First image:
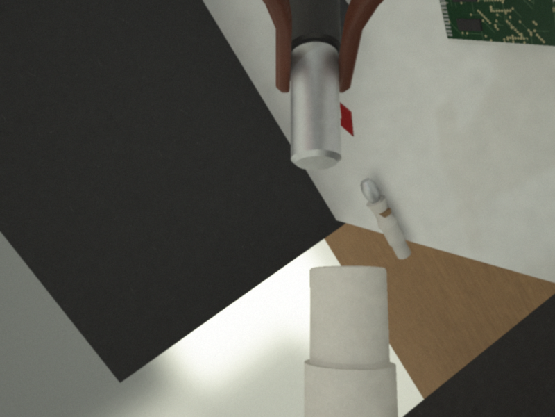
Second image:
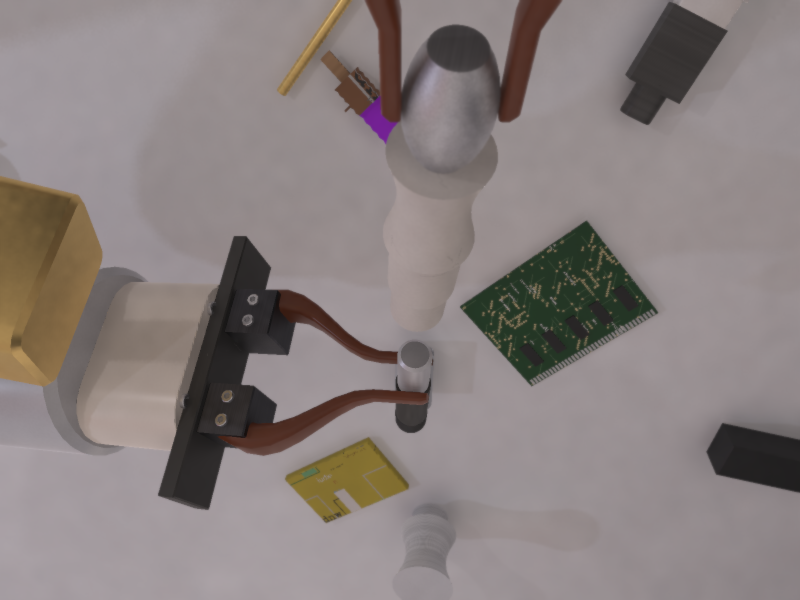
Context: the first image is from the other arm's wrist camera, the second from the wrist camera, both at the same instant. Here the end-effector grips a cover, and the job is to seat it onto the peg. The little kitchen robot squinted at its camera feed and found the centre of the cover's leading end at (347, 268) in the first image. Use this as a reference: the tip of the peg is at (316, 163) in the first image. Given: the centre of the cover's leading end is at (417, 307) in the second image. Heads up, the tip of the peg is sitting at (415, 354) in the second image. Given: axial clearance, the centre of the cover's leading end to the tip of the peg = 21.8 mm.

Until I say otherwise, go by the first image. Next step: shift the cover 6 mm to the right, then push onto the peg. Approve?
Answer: Not yet. That move goes the wrong way. Swing the cover's back end 2° toward the viewer, pivoting on its leading end. Shift the cover 6 mm to the left. Then guide it straight on.
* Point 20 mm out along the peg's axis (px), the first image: (318, 259)
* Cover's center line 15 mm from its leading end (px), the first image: (349, 349)
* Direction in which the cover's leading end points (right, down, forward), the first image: [0.01, -0.98, 0.20]
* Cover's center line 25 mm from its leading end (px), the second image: (423, 264)
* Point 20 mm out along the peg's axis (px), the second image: (416, 328)
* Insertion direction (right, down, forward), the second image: [0.00, 0.43, 0.90]
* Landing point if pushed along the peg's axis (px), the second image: (415, 337)
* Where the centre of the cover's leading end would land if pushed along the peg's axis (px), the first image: (343, 162)
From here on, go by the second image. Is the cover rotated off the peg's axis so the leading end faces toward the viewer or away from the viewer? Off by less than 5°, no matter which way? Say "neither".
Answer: neither
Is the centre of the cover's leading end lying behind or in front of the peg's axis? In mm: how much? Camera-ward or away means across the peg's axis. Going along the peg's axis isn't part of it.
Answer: 6 mm behind
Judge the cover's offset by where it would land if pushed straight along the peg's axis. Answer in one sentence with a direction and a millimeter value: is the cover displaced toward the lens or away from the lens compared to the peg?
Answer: It is displaced 6 mm away from the lens.
